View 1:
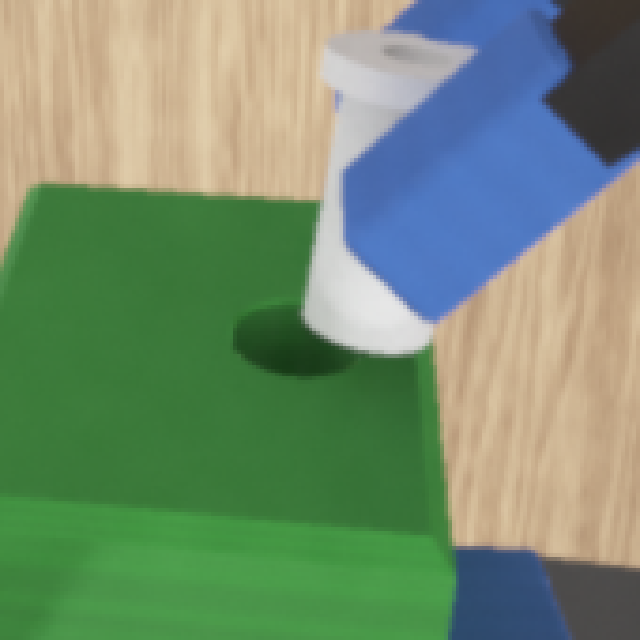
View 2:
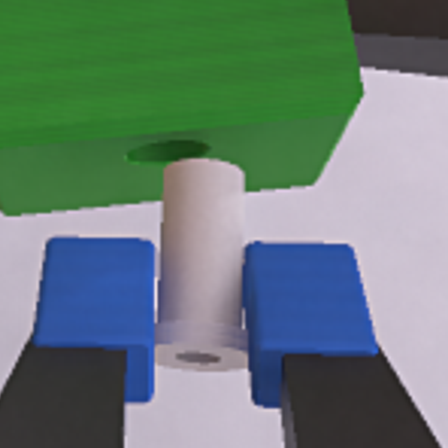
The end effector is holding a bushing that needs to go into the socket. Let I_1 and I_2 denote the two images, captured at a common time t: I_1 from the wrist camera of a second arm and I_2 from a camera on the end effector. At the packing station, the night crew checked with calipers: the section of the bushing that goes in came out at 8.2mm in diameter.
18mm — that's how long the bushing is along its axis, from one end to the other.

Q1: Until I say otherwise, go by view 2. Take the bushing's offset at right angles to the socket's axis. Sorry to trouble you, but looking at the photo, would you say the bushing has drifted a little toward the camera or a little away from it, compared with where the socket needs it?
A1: toward
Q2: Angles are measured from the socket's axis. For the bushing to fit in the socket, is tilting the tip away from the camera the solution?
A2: No
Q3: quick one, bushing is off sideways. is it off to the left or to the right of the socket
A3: to the right
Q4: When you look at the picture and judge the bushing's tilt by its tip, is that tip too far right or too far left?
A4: The tip is too far right.
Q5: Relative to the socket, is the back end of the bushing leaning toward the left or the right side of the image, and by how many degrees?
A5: Toward the left side, 9.2 degrees
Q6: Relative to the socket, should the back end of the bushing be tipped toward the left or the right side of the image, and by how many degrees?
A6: Toward the right side, 9.2 degrees
